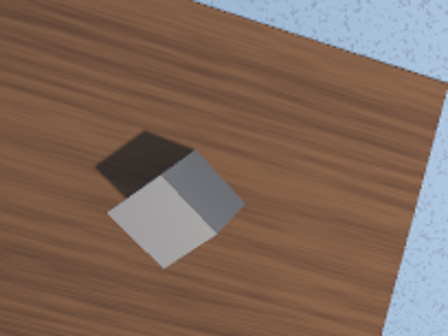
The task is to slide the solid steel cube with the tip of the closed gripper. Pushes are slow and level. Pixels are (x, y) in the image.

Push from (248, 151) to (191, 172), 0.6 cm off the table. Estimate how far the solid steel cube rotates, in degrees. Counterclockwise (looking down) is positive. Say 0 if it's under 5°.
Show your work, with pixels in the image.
In the image, it goes mostly left.
The center of mass is at (179, 208). Projected to the push's height, it's at (189, 200).
The push's line passes above the center of mass.
Pushing left, above the center of mass, turns it counterclockwise.
Answer: 28
